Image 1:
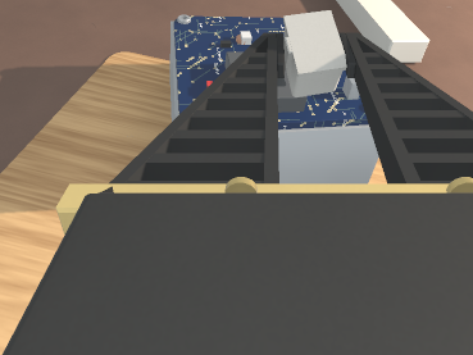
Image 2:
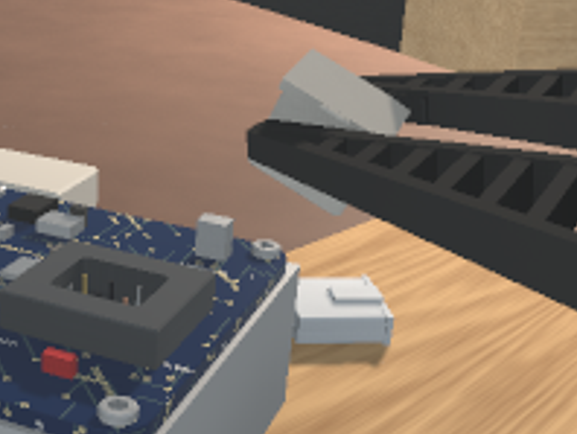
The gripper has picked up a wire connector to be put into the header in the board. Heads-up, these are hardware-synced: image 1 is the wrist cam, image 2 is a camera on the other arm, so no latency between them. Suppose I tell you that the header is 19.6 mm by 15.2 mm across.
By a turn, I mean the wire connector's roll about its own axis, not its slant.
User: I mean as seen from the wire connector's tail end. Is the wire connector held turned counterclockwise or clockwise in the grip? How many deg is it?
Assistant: Counterclockwise, 10.9°

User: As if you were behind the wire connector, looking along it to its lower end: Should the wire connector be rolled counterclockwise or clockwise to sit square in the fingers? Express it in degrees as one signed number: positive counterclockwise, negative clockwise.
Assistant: -10.9

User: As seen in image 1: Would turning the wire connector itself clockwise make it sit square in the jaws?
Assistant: Yes

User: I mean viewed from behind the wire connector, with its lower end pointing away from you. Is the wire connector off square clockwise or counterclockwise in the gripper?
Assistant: Counterclockwise
